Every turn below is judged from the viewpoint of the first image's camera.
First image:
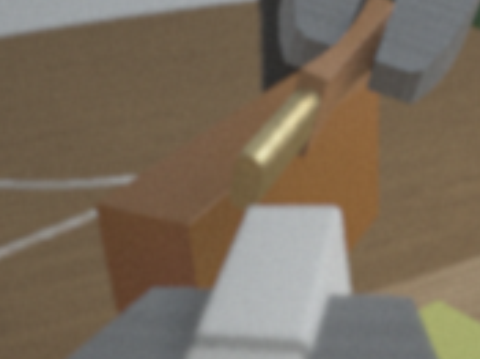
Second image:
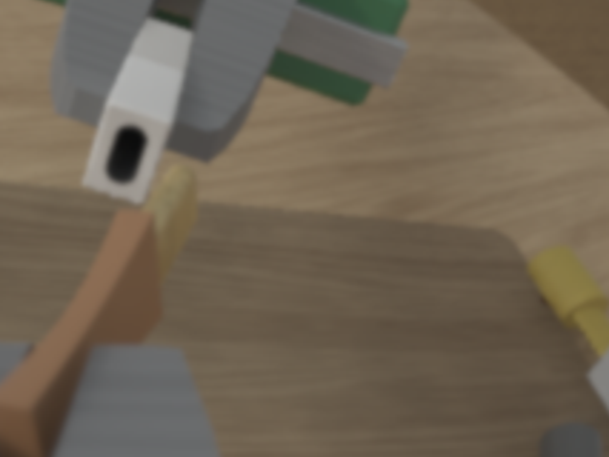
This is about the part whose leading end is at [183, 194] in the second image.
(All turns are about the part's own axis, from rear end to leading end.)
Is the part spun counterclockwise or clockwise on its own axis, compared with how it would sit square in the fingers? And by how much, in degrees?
Counterclockwise, 0.3°
